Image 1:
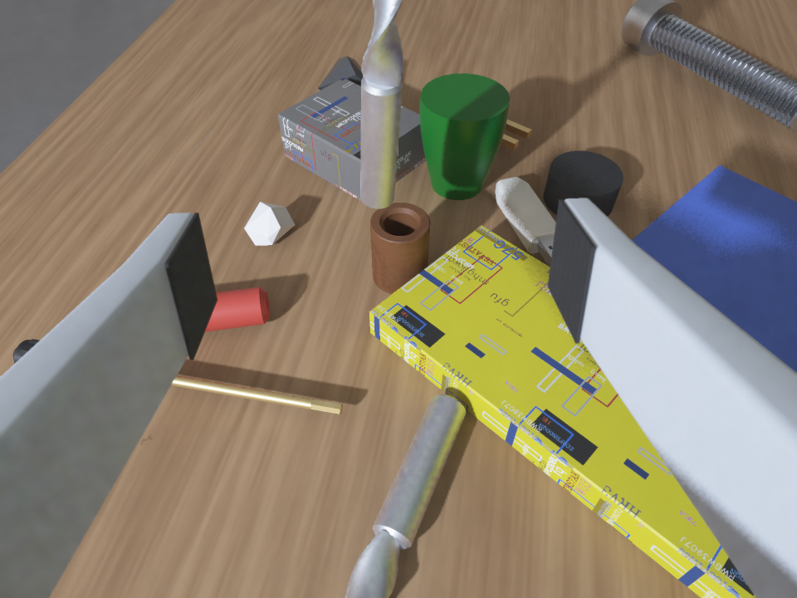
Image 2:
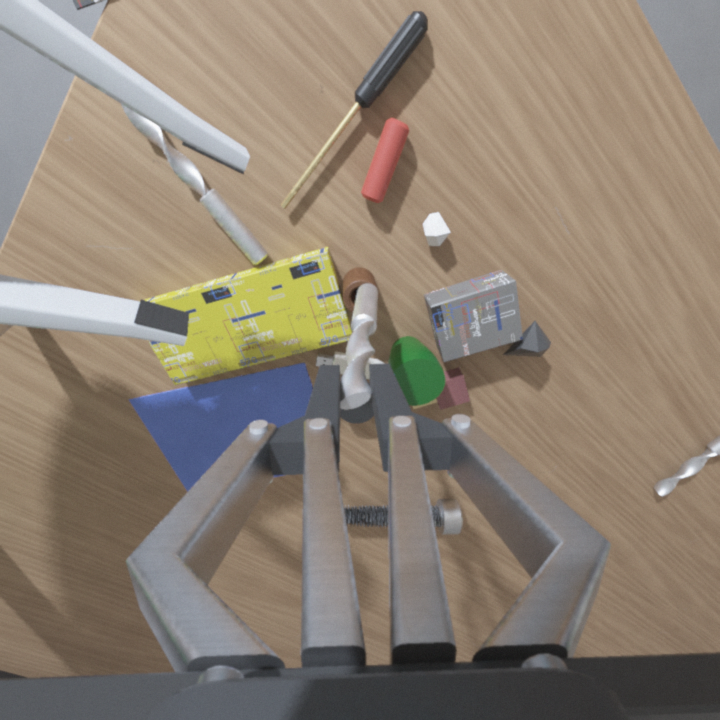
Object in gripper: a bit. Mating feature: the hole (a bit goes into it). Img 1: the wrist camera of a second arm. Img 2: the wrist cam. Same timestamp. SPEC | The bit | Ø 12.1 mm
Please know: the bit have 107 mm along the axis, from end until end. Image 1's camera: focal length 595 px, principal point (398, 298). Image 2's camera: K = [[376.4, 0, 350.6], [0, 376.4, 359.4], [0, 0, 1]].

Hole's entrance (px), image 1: (400, 221)
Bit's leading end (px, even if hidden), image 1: (377, 198)
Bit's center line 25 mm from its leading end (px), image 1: (379, 143)
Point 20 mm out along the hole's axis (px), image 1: (400, 178)
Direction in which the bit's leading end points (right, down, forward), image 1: [-0.06, 0.58, 0.81]
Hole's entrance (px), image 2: (360, 298)
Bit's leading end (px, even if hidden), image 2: (367, 292)
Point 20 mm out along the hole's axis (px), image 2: (362, 310)
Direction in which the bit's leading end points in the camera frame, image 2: [0.08, -0.50, 0.86]
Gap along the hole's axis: 11.5 mm
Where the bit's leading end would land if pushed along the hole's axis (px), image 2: (366, 286)
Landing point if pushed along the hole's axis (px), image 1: (378, 223)
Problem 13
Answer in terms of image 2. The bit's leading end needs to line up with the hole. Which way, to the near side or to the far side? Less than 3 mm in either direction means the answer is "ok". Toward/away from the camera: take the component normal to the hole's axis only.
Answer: Far side
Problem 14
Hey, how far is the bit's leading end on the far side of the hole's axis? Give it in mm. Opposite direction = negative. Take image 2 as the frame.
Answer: -6.8
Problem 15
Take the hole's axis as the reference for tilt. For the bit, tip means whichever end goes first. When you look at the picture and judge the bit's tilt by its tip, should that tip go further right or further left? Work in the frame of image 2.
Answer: The tip should go further left.
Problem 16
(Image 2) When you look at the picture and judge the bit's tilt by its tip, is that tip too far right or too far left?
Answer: The tip is too far right.
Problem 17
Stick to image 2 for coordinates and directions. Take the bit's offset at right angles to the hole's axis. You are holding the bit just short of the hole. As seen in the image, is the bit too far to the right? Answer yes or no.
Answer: Yes
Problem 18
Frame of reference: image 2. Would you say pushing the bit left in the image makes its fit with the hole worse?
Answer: No
